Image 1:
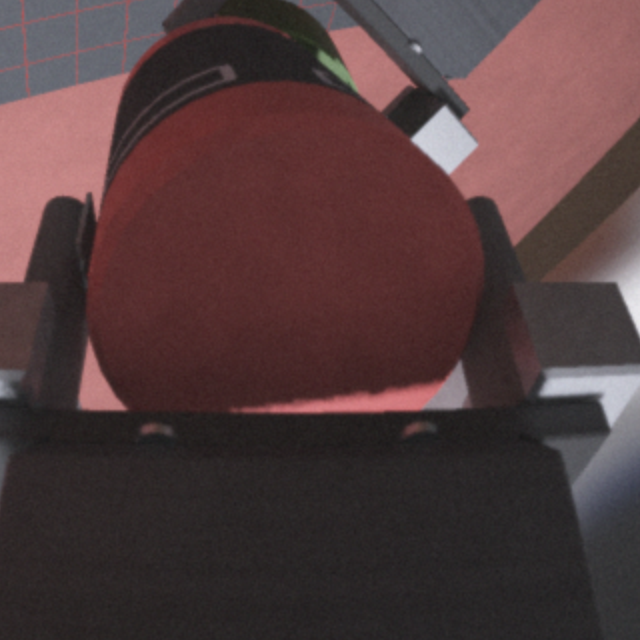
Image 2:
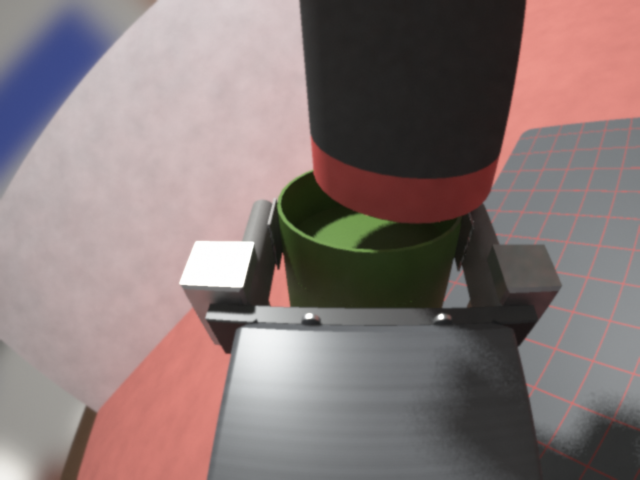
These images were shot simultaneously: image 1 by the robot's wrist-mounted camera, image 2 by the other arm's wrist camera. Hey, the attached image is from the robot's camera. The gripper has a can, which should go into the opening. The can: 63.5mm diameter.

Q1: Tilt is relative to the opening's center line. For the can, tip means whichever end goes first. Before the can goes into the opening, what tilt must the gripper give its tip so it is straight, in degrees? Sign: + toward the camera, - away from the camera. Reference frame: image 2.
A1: +8°
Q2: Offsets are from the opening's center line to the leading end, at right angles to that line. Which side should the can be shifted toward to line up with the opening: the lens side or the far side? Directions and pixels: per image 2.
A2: the lens side
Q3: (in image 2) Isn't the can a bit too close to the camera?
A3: No
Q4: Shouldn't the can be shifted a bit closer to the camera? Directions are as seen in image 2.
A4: Yes
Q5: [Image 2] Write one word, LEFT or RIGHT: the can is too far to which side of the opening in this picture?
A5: RIGHT
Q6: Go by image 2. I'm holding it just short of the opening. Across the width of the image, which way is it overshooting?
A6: To the right.
